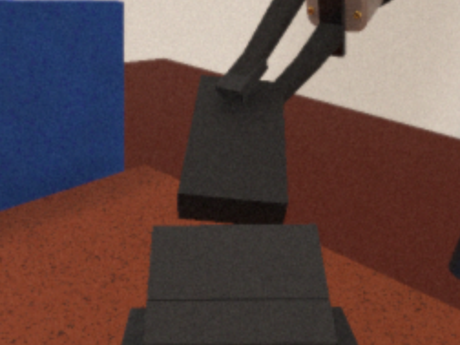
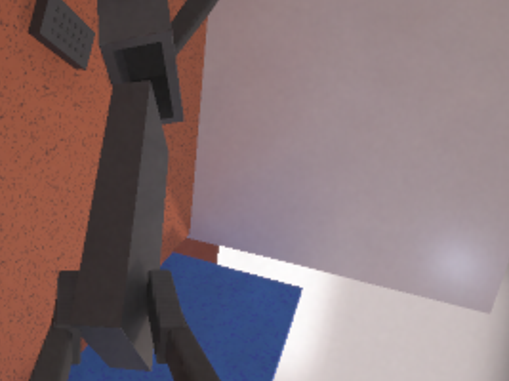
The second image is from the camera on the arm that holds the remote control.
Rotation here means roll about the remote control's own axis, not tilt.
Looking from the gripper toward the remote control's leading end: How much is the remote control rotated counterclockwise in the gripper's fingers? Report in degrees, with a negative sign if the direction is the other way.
17
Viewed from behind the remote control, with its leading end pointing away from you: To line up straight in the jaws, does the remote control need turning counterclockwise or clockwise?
Clockwise
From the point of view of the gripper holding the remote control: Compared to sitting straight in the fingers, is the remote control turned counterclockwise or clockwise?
Counterclockwise
